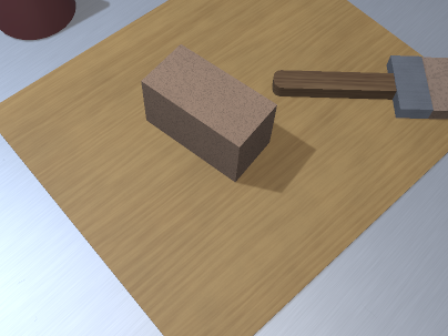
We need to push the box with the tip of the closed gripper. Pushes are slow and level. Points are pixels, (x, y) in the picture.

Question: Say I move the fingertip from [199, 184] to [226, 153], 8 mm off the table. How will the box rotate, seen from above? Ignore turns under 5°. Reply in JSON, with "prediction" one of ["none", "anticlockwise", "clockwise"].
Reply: {"prediction": "anticlockwise"}
